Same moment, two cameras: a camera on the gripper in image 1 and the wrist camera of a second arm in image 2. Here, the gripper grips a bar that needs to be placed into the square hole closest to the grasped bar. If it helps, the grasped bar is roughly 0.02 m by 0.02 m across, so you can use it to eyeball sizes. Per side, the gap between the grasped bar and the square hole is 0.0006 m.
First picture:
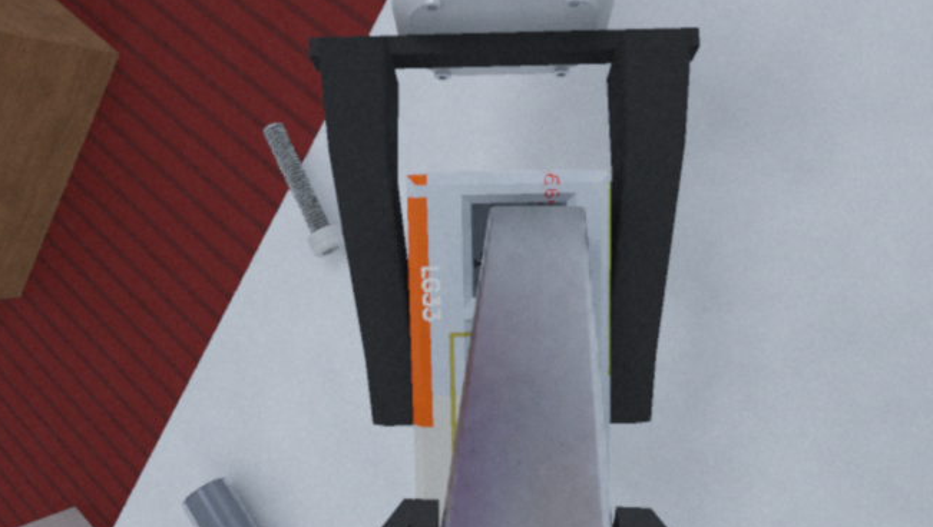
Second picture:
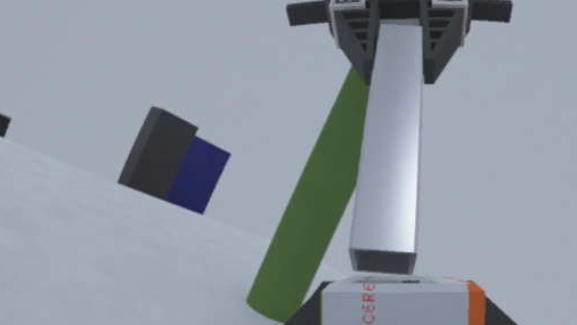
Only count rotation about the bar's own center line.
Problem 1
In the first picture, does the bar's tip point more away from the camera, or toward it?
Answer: away
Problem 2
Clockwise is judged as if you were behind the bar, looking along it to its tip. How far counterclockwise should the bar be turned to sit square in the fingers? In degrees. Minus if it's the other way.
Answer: -3
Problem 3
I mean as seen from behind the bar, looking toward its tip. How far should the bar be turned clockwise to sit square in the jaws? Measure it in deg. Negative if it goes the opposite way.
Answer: 3
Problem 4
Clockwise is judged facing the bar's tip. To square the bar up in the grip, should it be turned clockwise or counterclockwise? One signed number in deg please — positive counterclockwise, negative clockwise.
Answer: 3
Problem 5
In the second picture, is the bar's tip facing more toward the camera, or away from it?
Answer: toward
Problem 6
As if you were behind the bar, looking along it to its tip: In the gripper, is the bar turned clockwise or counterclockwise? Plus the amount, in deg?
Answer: counterclockwise, 3°
